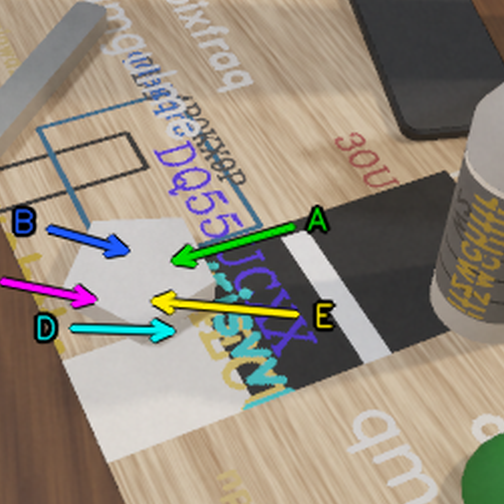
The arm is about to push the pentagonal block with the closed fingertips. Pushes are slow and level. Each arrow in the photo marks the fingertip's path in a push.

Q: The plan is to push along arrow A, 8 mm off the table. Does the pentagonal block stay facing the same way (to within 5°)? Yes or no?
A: Yes
